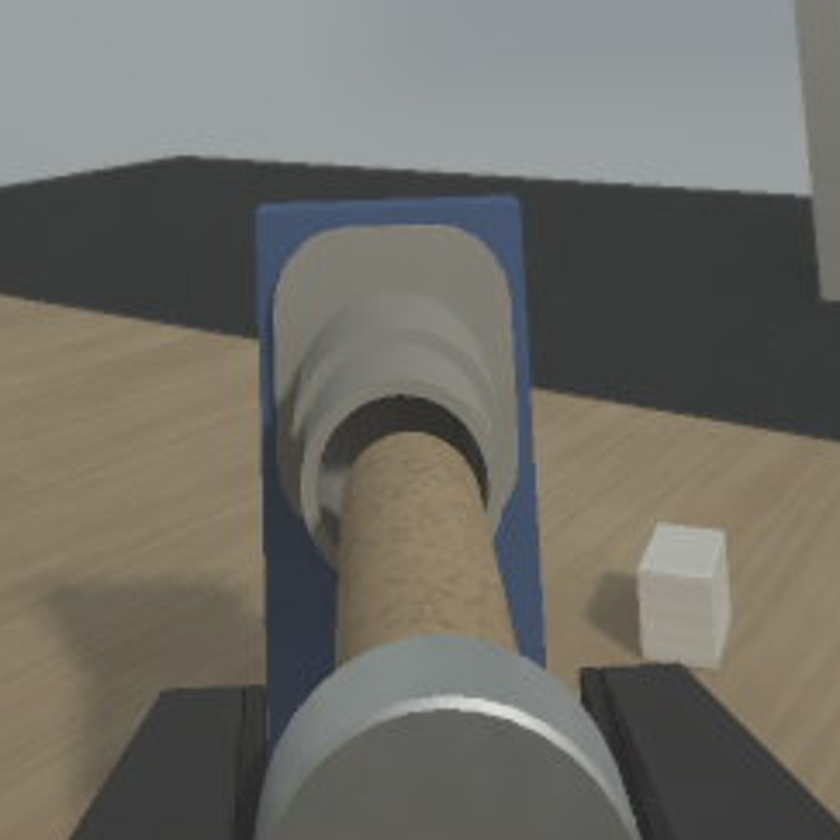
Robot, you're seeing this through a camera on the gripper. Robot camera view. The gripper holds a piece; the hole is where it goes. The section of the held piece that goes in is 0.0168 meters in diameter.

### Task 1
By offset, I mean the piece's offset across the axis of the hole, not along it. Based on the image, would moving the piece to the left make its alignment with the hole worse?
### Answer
No
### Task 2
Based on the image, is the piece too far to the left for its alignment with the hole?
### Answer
No
